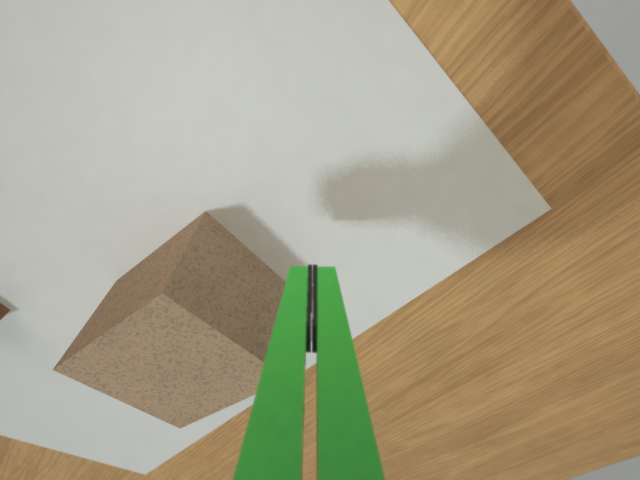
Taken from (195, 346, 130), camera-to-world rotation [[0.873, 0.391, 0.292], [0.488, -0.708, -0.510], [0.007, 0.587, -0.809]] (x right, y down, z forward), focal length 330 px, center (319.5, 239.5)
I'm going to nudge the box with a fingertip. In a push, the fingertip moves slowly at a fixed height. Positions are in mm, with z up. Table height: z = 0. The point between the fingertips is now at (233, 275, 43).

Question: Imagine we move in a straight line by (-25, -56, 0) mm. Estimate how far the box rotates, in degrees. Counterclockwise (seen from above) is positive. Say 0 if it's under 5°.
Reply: 0

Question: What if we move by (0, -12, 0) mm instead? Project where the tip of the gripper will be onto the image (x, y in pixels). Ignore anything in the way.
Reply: (296, 299)

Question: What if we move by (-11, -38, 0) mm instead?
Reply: (243, 329)
